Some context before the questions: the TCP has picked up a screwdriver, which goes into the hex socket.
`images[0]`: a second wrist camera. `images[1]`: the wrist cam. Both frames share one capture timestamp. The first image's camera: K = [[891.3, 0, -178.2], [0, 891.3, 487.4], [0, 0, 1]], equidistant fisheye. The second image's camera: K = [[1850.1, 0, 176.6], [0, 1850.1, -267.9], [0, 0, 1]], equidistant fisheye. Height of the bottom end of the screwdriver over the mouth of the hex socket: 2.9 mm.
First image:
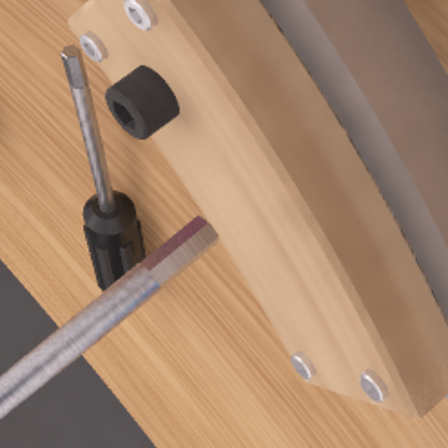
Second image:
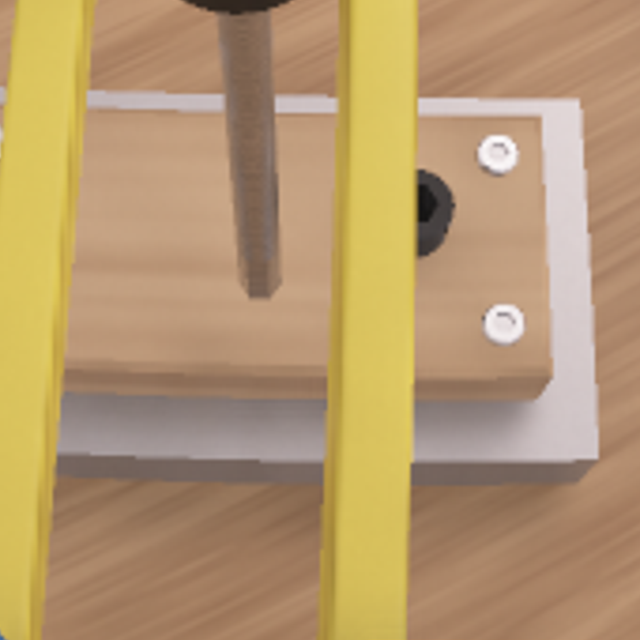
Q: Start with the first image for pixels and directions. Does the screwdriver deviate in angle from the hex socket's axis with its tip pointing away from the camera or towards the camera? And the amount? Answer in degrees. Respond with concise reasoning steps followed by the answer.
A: If it were straight, the screwdriver would be seen about 69° from end-on
It's seen about 76° from end-on
Its tail end leans 76 - 69 = 7° away from the camera, so its tip points towards the camera
Answer: 7° towards
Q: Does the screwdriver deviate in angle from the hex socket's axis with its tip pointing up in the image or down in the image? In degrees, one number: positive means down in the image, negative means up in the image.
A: -2
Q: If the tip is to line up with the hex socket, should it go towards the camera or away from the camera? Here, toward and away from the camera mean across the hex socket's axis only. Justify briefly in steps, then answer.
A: The first image: tip at x=209, y=227, hex socket at x=124, y=115
The second image: tip at x=260, y=283, hex socket at x=416, y=203
Let g be the gap along the axis, d the offset away from the first image's camera, and s the offset downward in the first image
s ≈ 17.8 mm
In the first image it looks -0.4 mm out along the axis: 0.94 g + 0.35 d - 0.03 s = -0.4
In the second image it looks -12.4 mm out along the axis: 0.36 g + 0.85 d - 0.39 s = -12.4
Solving: g = 3.0 mm, d = -7.7 mm
Answer: away
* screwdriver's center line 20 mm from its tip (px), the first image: x=88, y=326
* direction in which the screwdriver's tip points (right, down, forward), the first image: [0.74, -0.61, -0.28]
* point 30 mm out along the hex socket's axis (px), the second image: x=448, y=91
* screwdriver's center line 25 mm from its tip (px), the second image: x=253, y=173
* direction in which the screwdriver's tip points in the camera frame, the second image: [0.06, 0.65, 0.75]
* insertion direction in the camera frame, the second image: [0.02, 0.57, 0.82]
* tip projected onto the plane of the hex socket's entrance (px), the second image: x=259, y=292
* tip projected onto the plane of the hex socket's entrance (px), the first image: x=226, y=214
